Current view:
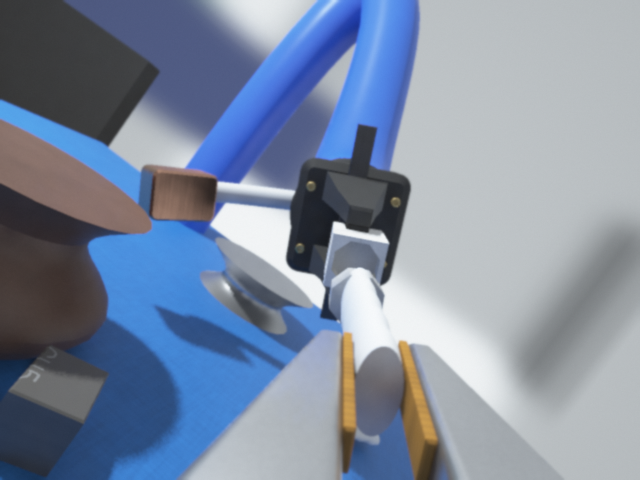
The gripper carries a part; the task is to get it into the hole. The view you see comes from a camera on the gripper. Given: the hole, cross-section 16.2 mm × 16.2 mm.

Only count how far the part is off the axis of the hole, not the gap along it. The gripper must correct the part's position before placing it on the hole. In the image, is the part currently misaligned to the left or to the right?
To the left
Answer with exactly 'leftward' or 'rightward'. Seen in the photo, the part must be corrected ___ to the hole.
rightward
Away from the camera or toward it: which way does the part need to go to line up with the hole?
toward
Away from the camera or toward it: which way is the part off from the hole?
away
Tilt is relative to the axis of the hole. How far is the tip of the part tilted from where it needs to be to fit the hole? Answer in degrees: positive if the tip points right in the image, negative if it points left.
-2°
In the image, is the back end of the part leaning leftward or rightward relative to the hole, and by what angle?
Rightward, 2°
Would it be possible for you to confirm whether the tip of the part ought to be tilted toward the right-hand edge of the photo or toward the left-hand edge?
It ought to be tilted toward the right-hand edge.
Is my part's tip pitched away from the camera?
Yes.
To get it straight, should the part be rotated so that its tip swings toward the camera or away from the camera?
Toward the camera
